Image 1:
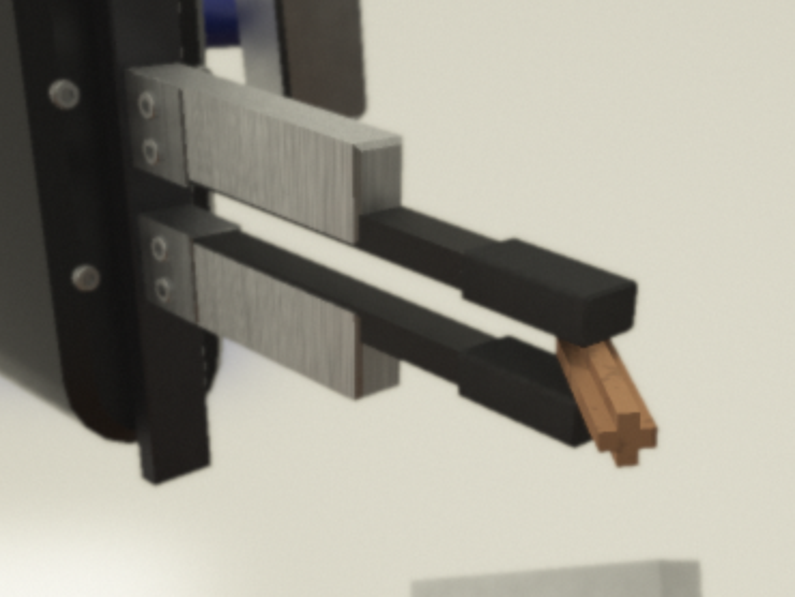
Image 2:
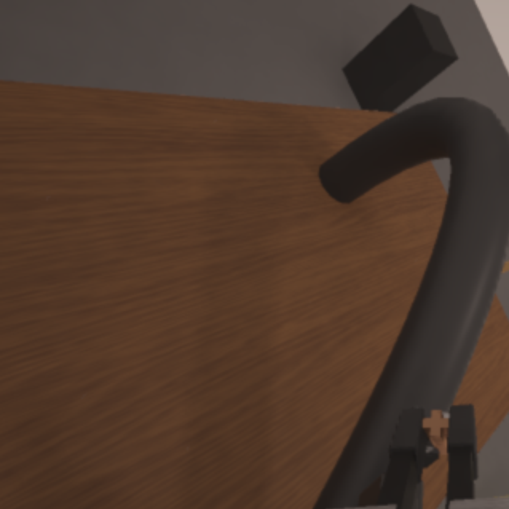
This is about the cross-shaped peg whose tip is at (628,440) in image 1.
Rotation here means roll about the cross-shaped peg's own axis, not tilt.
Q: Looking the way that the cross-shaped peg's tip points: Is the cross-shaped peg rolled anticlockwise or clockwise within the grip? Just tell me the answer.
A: Clockwise

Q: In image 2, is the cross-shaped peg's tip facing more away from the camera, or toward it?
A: Away
